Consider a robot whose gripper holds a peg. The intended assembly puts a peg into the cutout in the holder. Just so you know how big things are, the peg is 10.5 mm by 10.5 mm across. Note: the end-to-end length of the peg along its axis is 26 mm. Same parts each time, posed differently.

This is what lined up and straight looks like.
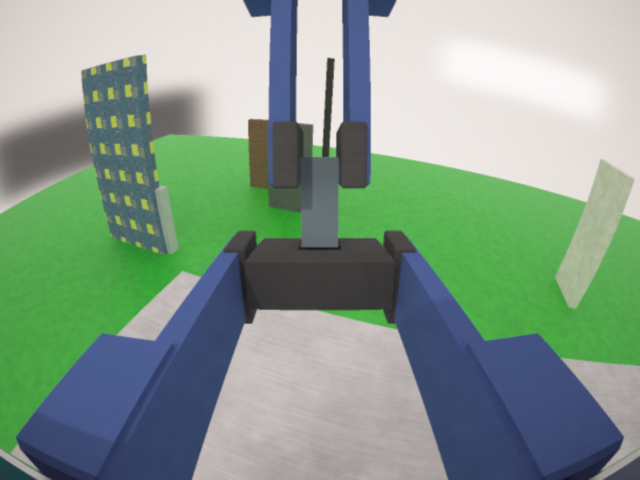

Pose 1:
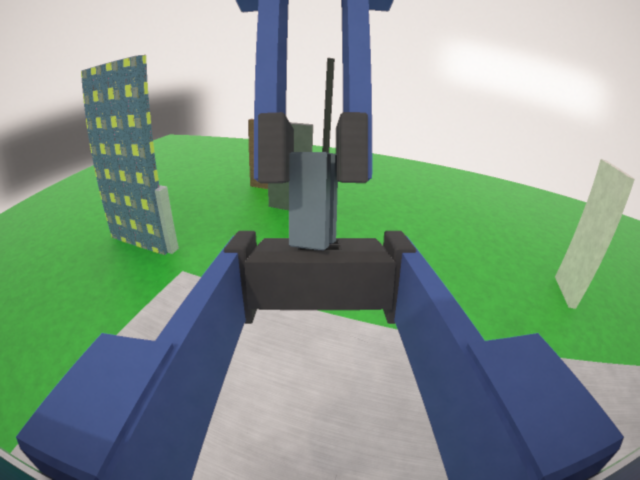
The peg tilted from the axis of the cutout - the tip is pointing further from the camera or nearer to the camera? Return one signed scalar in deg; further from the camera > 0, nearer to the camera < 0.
0
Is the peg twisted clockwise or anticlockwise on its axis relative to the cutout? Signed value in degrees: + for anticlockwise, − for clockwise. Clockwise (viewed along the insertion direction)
-20
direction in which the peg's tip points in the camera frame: [-0.02, 0.97, 0.24]
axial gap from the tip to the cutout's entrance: 1.3 mm

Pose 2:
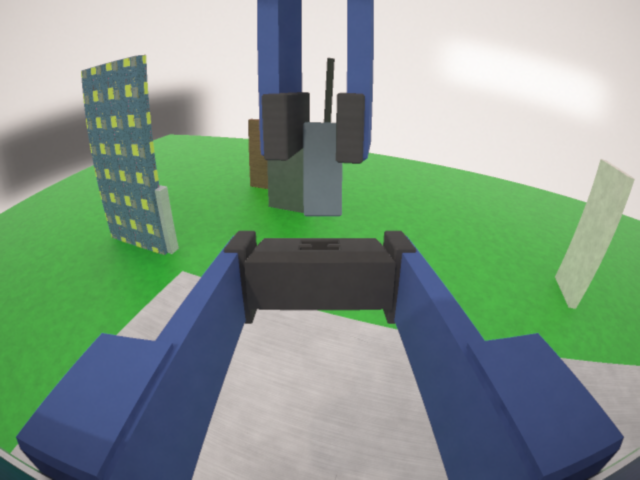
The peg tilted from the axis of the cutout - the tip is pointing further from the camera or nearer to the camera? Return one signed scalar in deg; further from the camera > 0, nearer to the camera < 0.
0
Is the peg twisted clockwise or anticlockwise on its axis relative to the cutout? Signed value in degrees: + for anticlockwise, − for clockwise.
0
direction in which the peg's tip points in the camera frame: [0.00, 0.97, 0.23]
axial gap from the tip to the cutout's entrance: 9.7 mm

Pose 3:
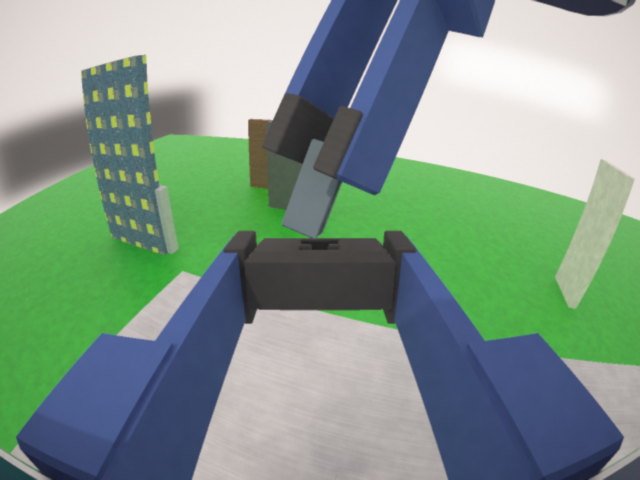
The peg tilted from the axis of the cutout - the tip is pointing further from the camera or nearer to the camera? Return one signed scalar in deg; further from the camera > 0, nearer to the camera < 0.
2
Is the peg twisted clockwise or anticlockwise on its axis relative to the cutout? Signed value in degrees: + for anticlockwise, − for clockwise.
-13
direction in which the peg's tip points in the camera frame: [-0.35, 0.91, 0.24]
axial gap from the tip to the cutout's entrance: 4.8 mm

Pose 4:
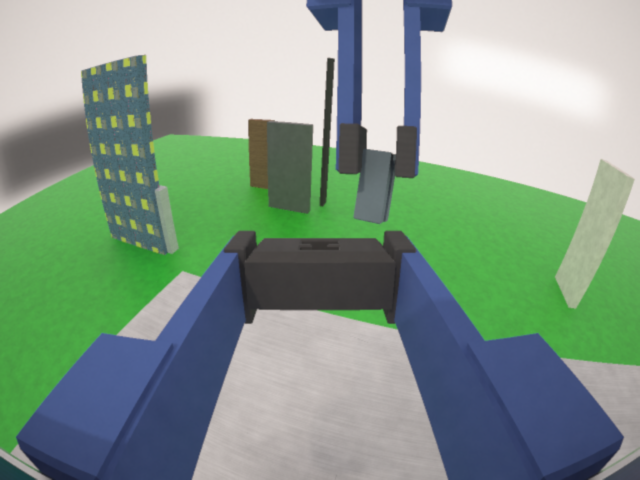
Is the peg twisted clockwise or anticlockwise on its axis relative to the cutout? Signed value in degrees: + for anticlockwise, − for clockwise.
-27
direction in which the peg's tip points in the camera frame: [-0.13, 0.96, 0.24]
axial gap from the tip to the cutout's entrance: 3.5 mm

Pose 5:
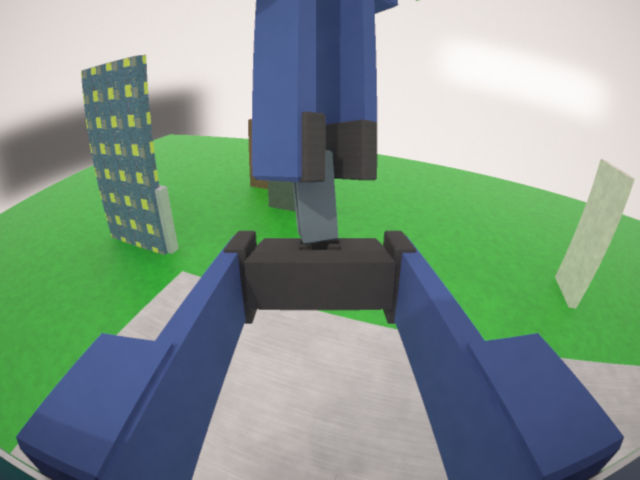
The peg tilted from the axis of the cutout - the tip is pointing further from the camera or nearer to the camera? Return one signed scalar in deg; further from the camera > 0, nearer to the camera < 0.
5
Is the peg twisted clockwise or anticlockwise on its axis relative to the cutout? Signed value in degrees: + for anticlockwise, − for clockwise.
13
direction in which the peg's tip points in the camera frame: [0.08, 0.94, 0.32]
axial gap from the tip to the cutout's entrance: 2.0 mm

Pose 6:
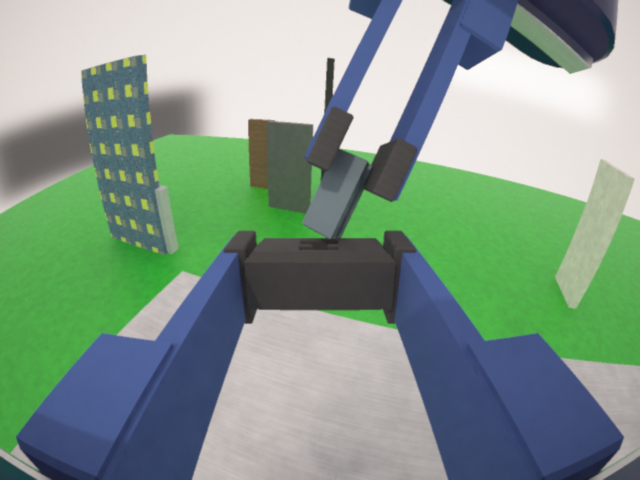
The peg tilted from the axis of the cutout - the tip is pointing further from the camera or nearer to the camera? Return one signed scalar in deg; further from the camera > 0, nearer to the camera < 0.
-1
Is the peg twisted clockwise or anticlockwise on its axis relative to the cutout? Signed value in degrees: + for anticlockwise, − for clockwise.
-24
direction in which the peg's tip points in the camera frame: [-0.42, 0.89, 0.20]
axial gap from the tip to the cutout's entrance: 2.8 mm
